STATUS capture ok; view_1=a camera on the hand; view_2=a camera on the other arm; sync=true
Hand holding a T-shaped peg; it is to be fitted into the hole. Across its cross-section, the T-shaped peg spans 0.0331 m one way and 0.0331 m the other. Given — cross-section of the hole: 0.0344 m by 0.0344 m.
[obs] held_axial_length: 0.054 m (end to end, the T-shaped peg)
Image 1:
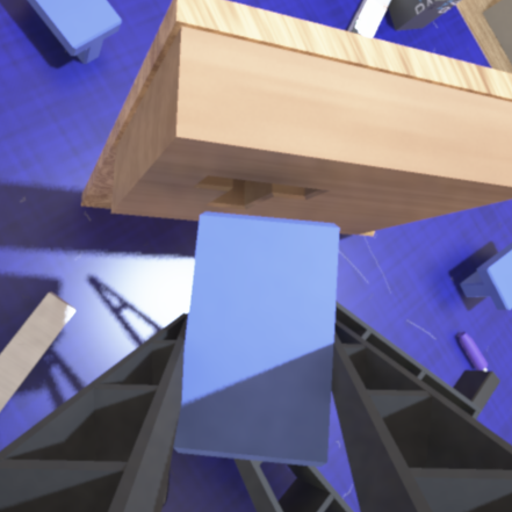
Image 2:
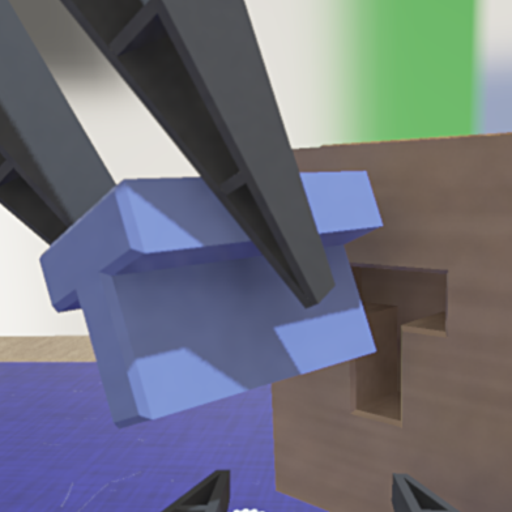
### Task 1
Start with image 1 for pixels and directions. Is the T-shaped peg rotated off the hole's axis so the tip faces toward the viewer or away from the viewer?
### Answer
Away
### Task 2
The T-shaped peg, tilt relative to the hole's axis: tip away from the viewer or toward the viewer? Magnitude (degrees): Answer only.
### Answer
2° away
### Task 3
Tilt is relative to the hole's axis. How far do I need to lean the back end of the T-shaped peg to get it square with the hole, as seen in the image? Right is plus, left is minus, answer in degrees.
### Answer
4°
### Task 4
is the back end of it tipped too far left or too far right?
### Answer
left
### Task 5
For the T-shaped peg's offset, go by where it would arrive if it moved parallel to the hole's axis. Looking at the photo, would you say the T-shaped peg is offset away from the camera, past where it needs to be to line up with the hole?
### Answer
No
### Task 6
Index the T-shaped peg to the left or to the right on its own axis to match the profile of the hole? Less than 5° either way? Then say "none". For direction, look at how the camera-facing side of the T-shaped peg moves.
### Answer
Right
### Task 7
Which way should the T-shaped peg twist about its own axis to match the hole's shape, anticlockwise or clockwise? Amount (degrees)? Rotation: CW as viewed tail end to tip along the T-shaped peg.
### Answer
22° clockwise
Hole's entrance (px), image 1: (246, 196)
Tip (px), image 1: (266, 230)
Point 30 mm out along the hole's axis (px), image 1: (244, 297)
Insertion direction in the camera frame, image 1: [0.02, -0.98, 0.21]
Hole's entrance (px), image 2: (375, 344)
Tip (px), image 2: (336, 279)
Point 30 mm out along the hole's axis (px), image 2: (284, 376)
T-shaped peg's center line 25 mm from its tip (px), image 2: (242, 296)
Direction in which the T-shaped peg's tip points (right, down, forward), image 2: [0.73, -0.18, 0.67]
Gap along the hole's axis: 1.26 cm
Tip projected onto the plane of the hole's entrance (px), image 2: (372, 271)
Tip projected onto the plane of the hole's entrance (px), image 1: (267, 184)
